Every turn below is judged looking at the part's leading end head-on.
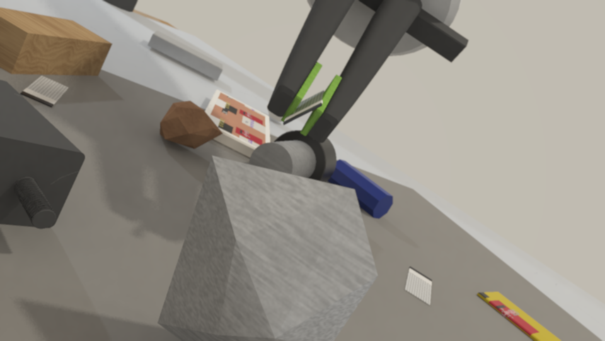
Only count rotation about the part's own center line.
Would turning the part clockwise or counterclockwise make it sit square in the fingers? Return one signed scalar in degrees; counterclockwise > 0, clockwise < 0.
30.2
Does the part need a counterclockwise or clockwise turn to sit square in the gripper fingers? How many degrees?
30.2 degrees counterclockwise
